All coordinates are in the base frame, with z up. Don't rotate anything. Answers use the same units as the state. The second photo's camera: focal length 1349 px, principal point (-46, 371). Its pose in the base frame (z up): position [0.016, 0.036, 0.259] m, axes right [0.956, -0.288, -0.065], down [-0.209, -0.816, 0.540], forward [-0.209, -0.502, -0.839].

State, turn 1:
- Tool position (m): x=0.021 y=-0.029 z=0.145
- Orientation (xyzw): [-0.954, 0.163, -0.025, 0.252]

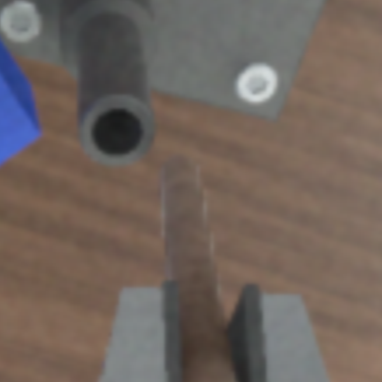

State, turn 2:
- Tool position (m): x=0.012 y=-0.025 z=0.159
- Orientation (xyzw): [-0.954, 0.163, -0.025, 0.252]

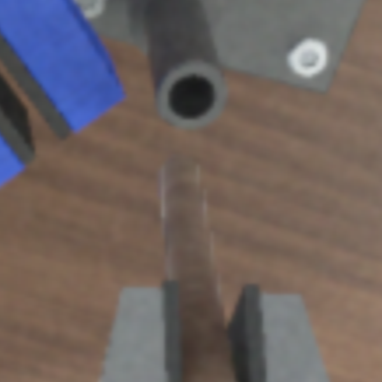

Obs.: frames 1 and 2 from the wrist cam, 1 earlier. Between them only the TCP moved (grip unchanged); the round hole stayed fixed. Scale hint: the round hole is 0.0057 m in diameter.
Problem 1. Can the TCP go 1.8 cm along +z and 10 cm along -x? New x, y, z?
x=-0.088 y=-0.025 z=0.177
